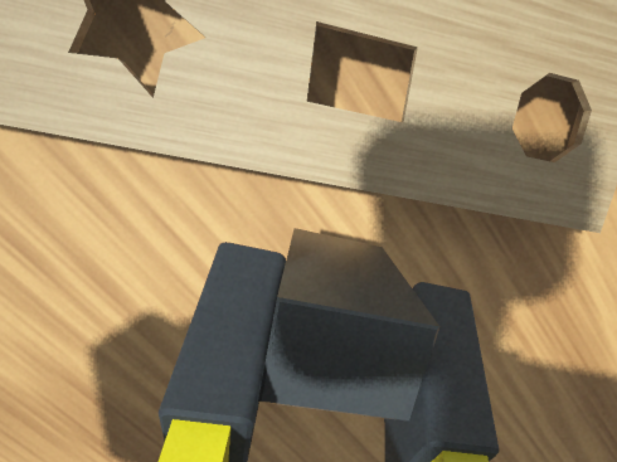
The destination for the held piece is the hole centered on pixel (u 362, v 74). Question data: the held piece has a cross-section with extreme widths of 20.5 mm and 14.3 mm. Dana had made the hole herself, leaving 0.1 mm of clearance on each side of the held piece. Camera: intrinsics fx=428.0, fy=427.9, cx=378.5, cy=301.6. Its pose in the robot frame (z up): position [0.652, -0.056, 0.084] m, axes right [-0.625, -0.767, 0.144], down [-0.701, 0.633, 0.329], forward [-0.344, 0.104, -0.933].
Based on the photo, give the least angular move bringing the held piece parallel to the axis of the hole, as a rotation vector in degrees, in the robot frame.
[0, 0, 0]
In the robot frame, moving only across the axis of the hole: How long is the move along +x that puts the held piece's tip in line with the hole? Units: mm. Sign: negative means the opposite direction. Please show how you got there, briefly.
Move right ≈ 7.5 mm, along [-0.63, -0.78, 0.00]
Move down in the image ≈ -40.4 mm, along [-0.78, 0.63, 0.00]
x: 7.5 × -0.63 + -40.4 × -0.78 = 26.8 mm
Answer: 26.8
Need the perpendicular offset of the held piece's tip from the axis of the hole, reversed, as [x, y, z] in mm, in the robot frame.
[26.6, -31.3, 0.0]
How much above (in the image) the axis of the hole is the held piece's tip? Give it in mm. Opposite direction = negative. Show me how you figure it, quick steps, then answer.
Tip at [332, 267], hole at [362, 74]
Gap along the axis ≈ 0.2 mm
Pushed straight in, it lands at [332, 266]
Its miss has a component of 191.5 px down in the image
Scale that way ≈ 4.74 px/mm
Offset = 191.5 / 4.74 = 40.4 mm
Answer: -40.4
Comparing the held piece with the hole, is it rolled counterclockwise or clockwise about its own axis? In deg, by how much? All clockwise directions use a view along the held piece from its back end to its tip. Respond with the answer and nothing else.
3° clockwise
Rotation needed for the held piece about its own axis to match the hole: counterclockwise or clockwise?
counterclockwise
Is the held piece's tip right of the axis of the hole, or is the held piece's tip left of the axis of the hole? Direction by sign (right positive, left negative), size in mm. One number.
-7.5
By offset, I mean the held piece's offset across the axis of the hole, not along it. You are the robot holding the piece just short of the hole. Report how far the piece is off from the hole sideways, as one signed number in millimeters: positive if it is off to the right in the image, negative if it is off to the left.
-7.5 mm
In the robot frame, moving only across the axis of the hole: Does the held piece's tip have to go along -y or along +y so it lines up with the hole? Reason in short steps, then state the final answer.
Move right ≈ 7.5 mm, along [-0.63, -0.78, 0.00]
Move down in the image ≈ -40.4 mm, along [-0.78, 0.63, 0.00]
y: 7.5 × -0.78 + -40.4 × 0.63 = -31.3 mm
Answer: -y
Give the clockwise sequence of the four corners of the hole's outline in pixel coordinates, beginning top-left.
[316, 21], [417, 47], [403, 122], [306, 101]
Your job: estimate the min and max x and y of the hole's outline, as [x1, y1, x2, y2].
[306, 21, 417, 122]
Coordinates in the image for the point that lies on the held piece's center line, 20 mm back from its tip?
[337, 293]
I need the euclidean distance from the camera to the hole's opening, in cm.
9.9 cm
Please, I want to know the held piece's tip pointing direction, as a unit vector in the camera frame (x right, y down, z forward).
[-0.14, -0.33, 0.93]
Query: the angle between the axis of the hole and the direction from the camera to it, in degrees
11
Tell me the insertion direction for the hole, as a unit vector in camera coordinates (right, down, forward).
[-0.14, -0.33, 0.93]
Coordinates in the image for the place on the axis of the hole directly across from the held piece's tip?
[362, 74]
